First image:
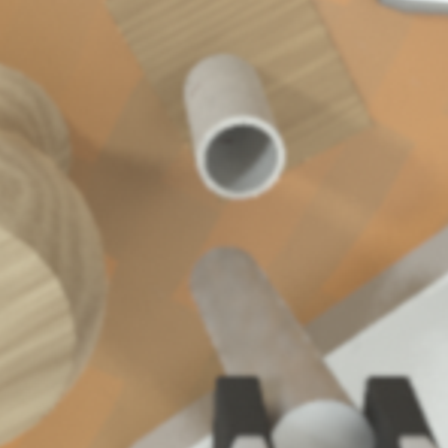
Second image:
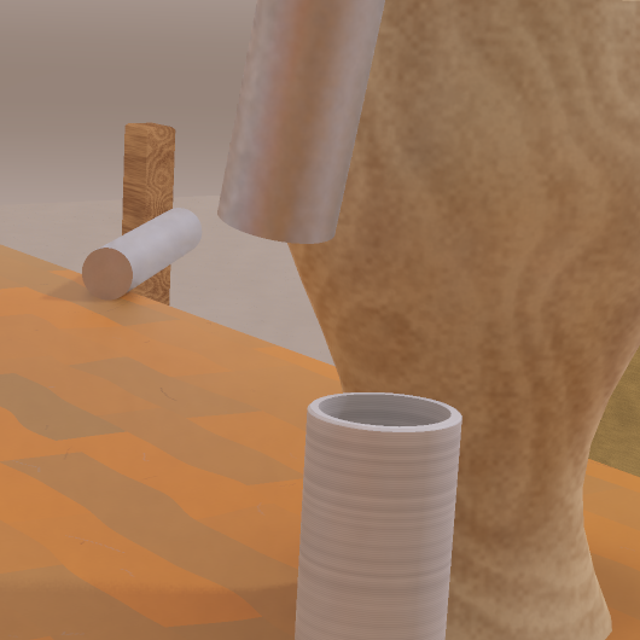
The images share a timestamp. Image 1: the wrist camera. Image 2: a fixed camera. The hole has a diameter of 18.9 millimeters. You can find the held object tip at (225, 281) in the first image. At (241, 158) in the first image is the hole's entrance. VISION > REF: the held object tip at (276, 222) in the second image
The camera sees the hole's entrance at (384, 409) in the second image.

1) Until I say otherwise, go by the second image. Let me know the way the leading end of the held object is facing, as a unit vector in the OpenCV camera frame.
[-0.16, 0.90, 0.40]

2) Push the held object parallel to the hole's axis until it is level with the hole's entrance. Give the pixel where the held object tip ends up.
(268, 379)

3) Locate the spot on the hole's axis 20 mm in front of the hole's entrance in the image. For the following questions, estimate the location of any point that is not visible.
(393, 271)

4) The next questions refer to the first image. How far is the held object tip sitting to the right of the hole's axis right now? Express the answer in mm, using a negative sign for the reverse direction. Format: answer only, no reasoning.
-10.7

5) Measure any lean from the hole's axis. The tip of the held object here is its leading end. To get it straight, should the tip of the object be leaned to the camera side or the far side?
Lean it 10° to the camera side.

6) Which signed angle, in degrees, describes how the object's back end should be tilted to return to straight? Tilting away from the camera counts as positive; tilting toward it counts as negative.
+10°

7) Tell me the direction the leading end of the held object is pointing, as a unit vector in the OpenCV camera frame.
[-0.05, -0.29, 0.96]

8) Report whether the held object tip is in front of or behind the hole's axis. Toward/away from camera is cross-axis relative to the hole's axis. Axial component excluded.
behind

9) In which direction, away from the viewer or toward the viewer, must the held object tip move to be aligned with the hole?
toward

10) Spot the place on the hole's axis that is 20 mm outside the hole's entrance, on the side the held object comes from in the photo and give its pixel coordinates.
(249, 189)

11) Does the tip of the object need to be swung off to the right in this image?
Yes.

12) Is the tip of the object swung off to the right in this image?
No.

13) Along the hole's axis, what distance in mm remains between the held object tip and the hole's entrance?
23.8 mm

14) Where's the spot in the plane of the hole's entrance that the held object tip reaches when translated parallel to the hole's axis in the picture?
(217, 239)

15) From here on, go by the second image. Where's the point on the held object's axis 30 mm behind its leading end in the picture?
(316, 22)

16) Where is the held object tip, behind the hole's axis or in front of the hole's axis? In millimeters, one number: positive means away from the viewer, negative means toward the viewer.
+15.4

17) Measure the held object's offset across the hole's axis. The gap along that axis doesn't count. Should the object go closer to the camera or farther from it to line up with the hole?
Closer
